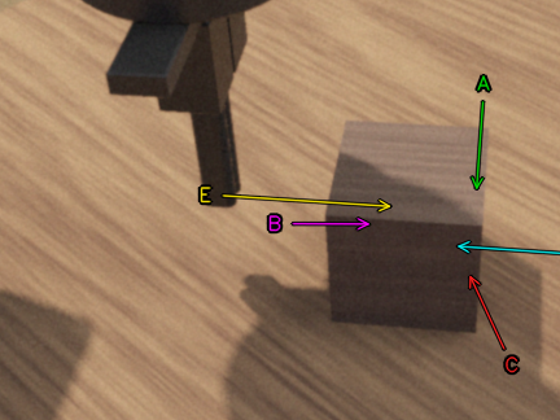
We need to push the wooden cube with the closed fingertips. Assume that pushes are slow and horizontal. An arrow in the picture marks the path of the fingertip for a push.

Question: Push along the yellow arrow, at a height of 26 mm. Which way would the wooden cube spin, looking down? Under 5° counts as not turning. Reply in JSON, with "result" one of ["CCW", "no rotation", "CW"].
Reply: {"result": "no rotation"}
